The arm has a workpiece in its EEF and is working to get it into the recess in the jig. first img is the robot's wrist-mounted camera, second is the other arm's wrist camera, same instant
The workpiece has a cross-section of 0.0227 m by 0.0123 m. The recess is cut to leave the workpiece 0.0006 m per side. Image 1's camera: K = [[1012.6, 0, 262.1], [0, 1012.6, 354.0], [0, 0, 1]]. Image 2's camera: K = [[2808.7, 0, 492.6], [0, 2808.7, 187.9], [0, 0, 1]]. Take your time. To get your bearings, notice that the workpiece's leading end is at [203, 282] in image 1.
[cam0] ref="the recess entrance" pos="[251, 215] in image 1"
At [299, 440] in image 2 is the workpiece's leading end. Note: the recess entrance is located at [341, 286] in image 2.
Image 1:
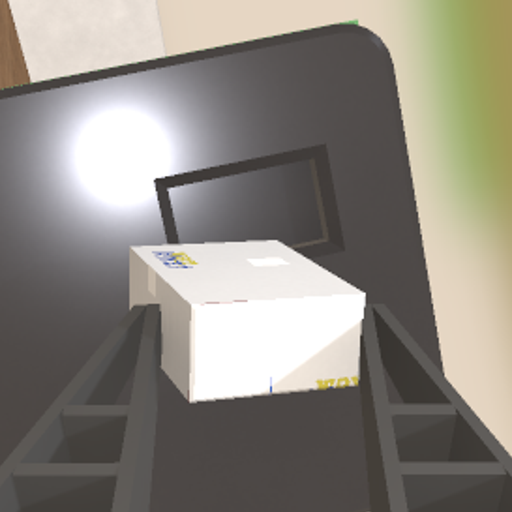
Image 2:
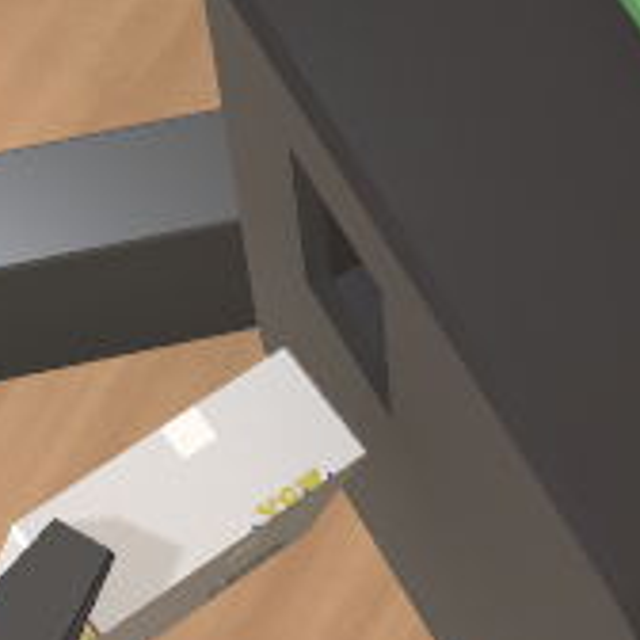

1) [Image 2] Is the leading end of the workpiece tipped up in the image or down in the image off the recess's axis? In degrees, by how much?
5° up
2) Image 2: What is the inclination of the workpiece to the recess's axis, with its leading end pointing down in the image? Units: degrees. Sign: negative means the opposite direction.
-5
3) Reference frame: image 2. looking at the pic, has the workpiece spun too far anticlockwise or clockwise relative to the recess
clockwise
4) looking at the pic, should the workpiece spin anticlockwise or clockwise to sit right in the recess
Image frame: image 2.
anticlockwise
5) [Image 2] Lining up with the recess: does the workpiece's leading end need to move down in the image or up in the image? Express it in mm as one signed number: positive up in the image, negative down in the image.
11.0
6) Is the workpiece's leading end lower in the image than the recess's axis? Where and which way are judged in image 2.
Yes
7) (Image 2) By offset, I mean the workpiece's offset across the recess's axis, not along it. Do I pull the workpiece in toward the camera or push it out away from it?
Pull it in toward the camera, 6.2 mm.
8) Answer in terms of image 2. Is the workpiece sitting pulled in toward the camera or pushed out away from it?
Pushed out away from the camera, 6.2 mm.
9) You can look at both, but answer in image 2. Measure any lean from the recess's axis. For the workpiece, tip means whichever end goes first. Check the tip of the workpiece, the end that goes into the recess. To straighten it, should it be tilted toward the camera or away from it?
Toward the camera
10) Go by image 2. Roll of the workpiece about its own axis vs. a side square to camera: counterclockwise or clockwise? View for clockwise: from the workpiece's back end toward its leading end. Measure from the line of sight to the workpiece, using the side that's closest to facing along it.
Counterclockwise
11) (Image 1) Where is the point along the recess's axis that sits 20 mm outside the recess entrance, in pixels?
[269, 223]
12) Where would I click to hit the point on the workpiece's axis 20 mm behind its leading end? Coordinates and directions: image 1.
[248, 321]
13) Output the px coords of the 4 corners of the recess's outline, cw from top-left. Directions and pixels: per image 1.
[168, 188], [316, 158], [331, 241], [186, 273]
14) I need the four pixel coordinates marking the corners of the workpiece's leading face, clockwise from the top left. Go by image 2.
[289, 350], [364, 447], [309, 524], [239, 433]
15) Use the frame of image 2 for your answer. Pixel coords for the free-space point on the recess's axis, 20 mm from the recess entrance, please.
[150, 385]
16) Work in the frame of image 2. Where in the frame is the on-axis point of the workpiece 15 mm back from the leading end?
[174, 525]
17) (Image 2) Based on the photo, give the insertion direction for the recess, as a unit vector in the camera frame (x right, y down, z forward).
[0.86, -0.44, 0.24]
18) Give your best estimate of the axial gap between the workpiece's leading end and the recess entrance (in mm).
9.3
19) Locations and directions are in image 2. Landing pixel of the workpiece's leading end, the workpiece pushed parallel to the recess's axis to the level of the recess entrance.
[385, 395]
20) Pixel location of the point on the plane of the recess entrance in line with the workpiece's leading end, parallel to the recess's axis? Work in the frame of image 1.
[198, 275]
